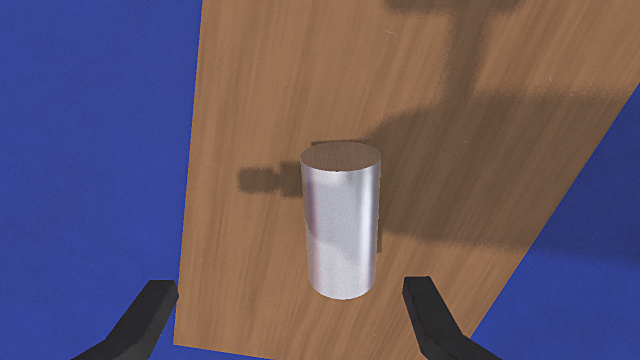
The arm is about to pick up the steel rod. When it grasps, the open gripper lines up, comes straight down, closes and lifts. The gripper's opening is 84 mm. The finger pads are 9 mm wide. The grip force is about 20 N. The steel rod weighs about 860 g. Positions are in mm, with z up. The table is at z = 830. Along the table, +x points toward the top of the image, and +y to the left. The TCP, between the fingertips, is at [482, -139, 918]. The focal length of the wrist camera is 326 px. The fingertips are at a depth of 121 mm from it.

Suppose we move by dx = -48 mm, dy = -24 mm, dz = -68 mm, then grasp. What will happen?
It swings in the fingers, since they grip too far from its center of mass.

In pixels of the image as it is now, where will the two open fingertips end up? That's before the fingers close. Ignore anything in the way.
[271, 265] and [405, 263]
